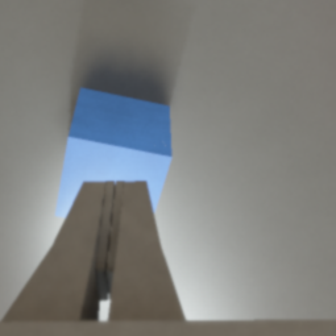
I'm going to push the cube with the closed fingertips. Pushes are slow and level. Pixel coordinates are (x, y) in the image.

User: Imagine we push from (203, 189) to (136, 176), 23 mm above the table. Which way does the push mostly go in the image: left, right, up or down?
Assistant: left

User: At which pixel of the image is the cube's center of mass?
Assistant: (114, 159)

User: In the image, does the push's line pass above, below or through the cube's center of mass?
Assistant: Below it

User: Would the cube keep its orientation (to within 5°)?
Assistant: No
